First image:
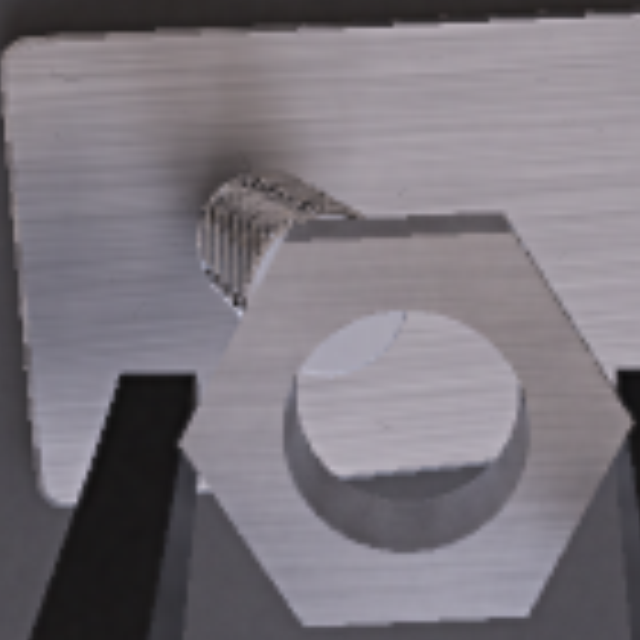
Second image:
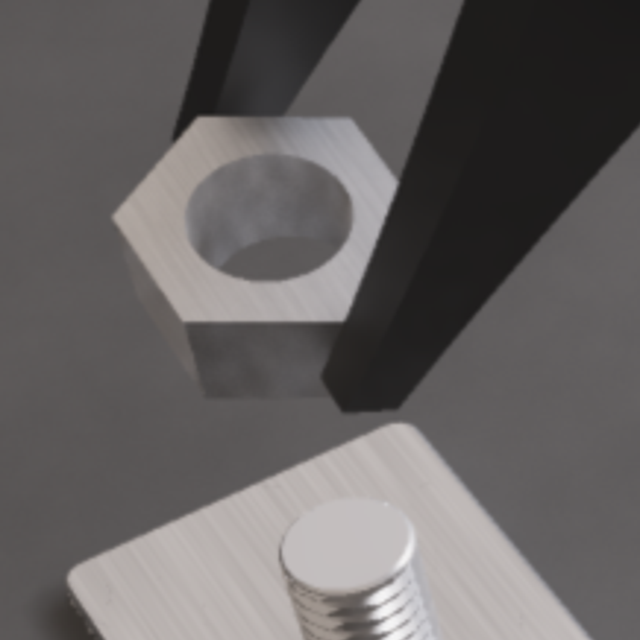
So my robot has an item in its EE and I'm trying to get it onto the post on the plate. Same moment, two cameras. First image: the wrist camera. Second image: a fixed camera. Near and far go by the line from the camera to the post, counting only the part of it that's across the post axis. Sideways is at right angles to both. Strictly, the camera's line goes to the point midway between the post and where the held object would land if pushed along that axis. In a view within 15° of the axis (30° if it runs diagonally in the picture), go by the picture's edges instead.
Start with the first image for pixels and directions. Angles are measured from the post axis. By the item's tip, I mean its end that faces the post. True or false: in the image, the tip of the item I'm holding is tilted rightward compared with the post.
True
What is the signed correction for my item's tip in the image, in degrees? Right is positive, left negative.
-13°
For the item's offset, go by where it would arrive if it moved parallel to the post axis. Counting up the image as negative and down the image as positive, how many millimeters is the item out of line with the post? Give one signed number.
+1.3 mm
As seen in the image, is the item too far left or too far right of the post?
Too far left
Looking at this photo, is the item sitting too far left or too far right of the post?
It's sitting too far left.
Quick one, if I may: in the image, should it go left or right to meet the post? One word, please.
right
